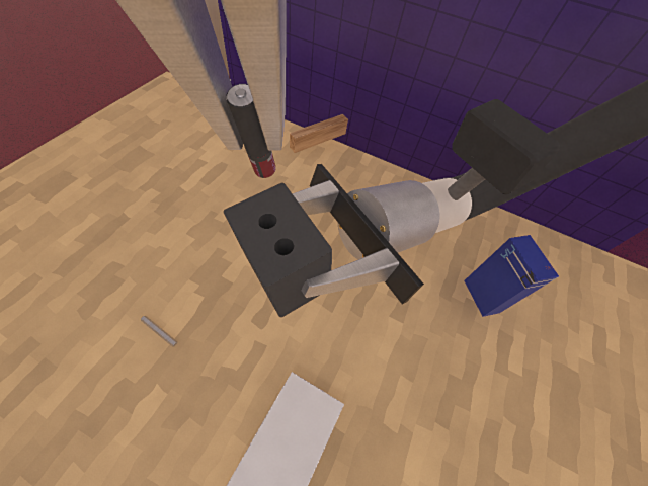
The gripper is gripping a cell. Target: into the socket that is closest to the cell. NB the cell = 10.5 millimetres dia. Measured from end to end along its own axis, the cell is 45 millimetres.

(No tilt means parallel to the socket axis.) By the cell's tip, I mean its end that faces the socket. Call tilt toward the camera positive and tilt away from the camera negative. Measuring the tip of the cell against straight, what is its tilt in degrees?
-11°

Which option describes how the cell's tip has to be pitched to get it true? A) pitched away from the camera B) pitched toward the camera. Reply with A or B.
B

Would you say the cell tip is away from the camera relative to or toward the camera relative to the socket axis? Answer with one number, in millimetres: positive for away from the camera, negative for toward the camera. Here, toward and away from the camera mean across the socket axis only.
-2.4

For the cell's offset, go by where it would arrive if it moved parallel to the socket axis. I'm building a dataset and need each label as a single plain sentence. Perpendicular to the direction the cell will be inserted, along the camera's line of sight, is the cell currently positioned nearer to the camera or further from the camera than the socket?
It is positioned nearer to the camera.

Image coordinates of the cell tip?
(265, 168)

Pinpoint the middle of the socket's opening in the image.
(267, 221)

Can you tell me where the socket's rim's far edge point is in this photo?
(265, 213)

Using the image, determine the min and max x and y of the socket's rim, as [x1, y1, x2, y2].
[258, 213, 276, 228]

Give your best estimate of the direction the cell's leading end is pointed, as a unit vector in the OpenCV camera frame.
[0.00, 0.34, 0.94]

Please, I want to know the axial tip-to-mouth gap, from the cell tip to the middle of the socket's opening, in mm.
43.6

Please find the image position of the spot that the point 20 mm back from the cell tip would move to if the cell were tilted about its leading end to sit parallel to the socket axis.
(256, 134)

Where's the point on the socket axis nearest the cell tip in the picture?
(251, 168)

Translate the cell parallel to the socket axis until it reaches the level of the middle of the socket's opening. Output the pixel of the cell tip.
(278, 221)
